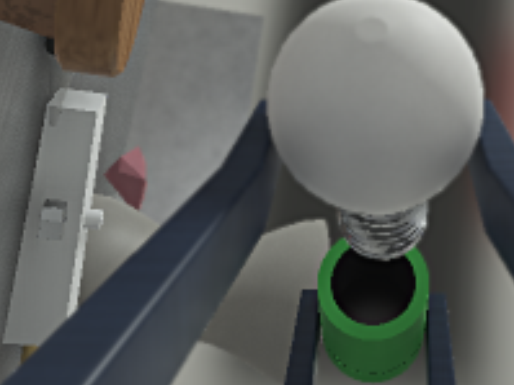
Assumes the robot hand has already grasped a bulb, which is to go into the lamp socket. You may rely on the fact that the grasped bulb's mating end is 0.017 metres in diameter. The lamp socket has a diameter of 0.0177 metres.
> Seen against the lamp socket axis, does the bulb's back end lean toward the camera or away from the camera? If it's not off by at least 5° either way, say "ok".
ok
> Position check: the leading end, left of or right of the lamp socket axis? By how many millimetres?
right, 2 mm
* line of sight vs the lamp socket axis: 24°
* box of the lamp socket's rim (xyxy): [330, 241, 415, 325]
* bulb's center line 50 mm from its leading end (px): (372, 47)
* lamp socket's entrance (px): (373, 281)
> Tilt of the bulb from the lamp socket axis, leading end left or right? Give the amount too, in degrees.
right, 2°
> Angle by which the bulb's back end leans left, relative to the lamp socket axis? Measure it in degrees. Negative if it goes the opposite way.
2
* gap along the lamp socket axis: 23 mm
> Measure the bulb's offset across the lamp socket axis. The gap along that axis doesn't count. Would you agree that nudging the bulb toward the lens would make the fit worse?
No
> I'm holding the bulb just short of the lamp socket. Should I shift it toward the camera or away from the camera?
I should shift it toward the camera.
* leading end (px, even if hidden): (382, 218)
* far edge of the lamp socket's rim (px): (373, 240)
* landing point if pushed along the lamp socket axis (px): (381, 273)
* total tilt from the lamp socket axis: 2°
